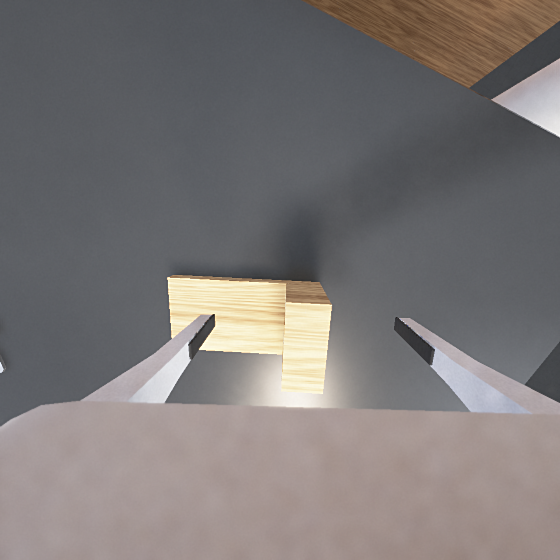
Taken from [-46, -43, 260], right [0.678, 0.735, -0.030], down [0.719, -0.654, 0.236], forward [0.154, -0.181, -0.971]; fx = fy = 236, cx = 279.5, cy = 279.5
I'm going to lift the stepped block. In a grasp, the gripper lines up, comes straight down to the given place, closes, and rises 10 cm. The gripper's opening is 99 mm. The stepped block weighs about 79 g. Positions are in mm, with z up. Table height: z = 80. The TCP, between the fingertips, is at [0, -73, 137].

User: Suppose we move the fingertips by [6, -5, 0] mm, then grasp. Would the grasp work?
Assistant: No

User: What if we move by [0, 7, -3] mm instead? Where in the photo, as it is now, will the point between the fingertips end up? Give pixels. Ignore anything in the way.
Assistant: [312, 311]

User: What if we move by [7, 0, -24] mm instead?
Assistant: [308, 314]

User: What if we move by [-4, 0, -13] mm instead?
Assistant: [297, 308]

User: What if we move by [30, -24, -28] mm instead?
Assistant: [303, 356]
